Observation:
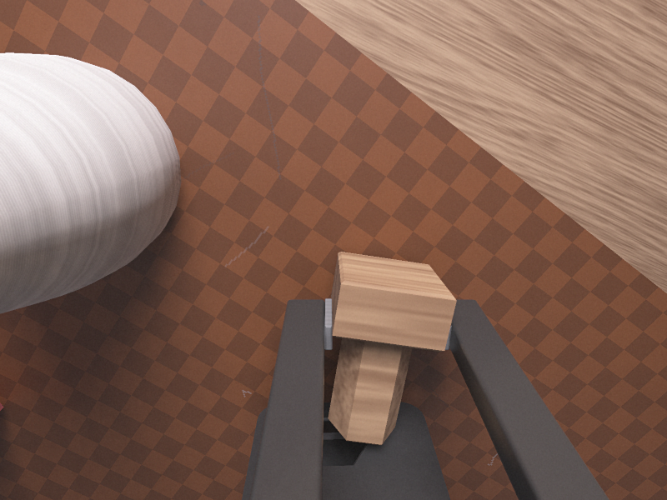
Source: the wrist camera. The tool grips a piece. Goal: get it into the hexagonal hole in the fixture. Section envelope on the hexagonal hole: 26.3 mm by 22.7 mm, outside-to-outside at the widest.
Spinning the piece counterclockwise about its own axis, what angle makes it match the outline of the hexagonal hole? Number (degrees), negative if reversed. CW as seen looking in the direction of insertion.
1
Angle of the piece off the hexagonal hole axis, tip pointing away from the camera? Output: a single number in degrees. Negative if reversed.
-6
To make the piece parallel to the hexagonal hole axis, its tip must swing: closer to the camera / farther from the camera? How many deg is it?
6 deg farther
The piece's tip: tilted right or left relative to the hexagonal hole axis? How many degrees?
8 deg left
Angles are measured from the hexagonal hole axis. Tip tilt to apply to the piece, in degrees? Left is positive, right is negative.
-8°
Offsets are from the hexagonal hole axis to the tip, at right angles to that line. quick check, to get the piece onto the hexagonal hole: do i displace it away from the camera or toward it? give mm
toward the camera, 3 mm
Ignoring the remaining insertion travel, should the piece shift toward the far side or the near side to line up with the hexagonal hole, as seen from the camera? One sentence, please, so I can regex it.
It should shift toward the near side.
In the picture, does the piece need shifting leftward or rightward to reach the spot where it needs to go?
It needs shifting leftward.
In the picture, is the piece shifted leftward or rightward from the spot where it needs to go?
It's shifted rightward.
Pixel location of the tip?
[361, 425]
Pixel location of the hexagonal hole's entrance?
[333, 440]
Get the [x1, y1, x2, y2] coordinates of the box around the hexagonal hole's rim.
[299, 418, 366, 464]
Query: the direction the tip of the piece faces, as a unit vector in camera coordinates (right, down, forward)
[-0.15, 0.96, 0.25]
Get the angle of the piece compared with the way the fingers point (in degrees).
96
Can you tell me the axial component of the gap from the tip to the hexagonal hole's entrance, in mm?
5
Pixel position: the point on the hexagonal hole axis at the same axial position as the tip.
[333, 430]
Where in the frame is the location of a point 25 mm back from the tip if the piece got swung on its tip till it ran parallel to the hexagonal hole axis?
[362, 368]
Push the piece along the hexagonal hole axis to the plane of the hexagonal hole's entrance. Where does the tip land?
[360, 435]
